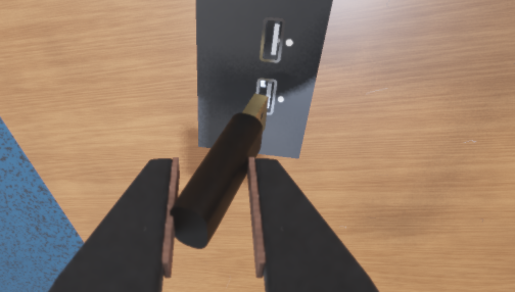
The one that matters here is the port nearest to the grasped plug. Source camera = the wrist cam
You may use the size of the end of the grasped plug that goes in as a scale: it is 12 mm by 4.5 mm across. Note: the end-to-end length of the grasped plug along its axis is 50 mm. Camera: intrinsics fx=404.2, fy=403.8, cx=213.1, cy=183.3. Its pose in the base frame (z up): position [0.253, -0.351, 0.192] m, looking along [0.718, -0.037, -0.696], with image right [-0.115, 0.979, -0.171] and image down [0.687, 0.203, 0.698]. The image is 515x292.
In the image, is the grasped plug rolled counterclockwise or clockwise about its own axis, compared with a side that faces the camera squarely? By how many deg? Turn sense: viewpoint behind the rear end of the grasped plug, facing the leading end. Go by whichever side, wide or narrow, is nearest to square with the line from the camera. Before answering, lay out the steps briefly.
Across its leading end, its midline runs from (253, 109) to (267, 112)
Square to the camera, that would run from (253, 107) to (266, 114)
So it's rolled about 21° counterclockwise
Final answer: counterclockwise, 21°
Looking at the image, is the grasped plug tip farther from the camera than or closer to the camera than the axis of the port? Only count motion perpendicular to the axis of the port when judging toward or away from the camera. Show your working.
Leading end at (260, 111), port at (265, 97)
Gap along the axis ≈ 13.1 mm
Pushed straight in, it lands at (263, 88)
Its miss has a component of 8.3 px closer to the camera
Scale that way ≈ 2.61 px/mm
Offset = 8.3 / 2.61 = 3.2 mm
Final answer: closer
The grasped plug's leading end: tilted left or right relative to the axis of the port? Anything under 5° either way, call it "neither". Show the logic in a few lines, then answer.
Leading end at (260, 111)
50 mm back along its center line: (188, 228)
If it were straight, that would be at (239, 239)
The difference has a component of 52.4 px left
At about 4.42 px/mm, that's 52.4 / 4.42 = 11.9 mm
Its rear end leans asin(11.9 / 50) = 14° that way, so its leading end points right
Final answer: right
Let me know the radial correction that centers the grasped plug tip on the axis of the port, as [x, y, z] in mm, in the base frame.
[3.1, 1.2, 0.0]
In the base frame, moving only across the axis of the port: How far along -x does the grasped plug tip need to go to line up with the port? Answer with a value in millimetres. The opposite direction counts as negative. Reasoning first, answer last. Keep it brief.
Move right ≈ 1.0 mm, along [-0.07, 1.00, 0.00]
Move farther from the camera ≈ 3.2 mm, along [1.00, 0.07, 0.00]
x: 1.0 × -0.07 + 3.2 × 1.0 = 3.1 mm
Final answer: -3.1
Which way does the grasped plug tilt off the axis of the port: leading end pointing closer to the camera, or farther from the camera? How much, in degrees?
closer, 1°
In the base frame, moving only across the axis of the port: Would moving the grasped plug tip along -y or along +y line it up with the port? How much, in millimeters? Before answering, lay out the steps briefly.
Move right ≈ 1.0 mm, along [-0.07, 1.00, 0.00]
Move farther from the camera ≈ 3.2 mm, along [1.00, 0.07, 0.00]
y: 1.0 × 1.0 + 3.2 × 0.07 = 1.2 mm
Final answer: +y, 1.2 mm
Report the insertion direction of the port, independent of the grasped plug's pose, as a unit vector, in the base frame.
[0.00, 0.00, -1.00]
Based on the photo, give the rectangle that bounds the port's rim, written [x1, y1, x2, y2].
[256, 80, 274, 112]
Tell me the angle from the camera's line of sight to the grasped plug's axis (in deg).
38°
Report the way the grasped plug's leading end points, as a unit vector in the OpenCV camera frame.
[0.40, -0.65, 0.64]
